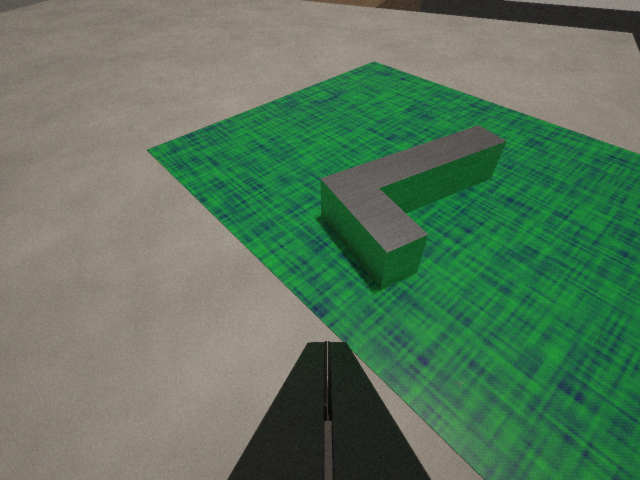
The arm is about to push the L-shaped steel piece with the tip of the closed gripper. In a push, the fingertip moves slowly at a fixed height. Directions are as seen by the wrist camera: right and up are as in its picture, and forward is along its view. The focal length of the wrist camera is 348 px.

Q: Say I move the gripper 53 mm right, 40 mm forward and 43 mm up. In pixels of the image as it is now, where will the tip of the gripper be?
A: [433, 234]

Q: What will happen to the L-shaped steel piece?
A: It slides along with almost no turn.
